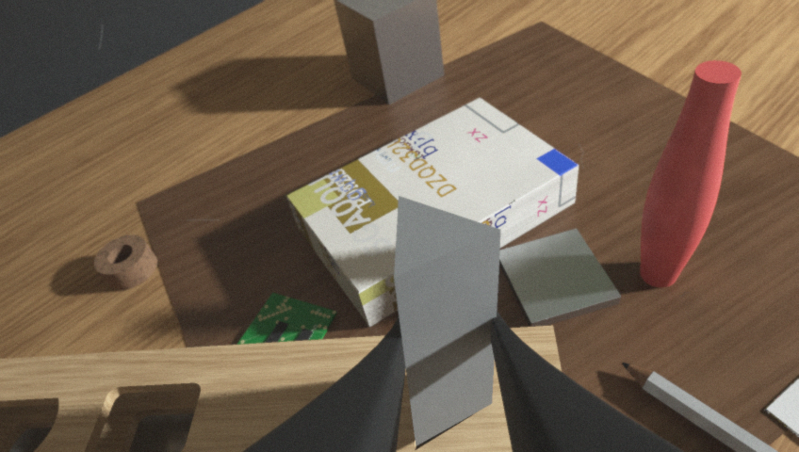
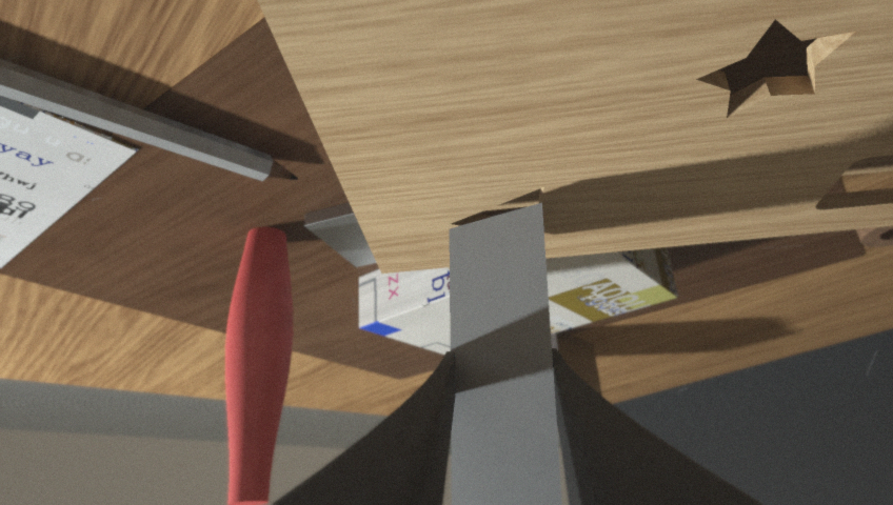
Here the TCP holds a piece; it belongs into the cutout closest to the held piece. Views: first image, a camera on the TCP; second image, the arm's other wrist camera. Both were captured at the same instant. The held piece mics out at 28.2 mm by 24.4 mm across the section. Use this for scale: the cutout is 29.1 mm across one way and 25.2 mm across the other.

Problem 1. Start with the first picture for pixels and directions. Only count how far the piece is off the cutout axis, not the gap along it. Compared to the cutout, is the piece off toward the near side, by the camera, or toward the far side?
Toward the near side, 1 mm.

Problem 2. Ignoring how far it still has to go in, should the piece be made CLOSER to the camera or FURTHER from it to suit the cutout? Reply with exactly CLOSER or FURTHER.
FURTHER

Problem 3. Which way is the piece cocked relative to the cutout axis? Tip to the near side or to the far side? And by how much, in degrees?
near side, 4°

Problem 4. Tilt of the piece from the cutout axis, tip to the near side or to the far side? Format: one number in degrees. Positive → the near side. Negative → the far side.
4

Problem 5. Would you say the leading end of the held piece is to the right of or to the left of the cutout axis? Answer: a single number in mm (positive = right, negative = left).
1

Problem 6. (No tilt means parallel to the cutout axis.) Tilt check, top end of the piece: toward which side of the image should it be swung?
Left

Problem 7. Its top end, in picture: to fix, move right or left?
left
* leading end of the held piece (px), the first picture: [441, 404]
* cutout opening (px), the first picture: [440, 406]
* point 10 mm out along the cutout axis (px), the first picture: [437, 391]
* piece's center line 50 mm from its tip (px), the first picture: [435, 304]
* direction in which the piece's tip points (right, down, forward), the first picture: [0.08, 0.74, 0.67]
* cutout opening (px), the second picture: [510, 218]
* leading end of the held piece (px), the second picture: [509, 226]
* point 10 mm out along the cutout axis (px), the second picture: [514, 250]
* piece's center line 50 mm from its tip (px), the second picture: [517, 415]
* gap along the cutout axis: 3 mm
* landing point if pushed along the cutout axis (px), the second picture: [507, 216]
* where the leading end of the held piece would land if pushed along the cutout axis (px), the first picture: [442, 408]

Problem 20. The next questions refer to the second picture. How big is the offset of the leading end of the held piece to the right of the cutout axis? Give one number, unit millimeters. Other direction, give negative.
-1
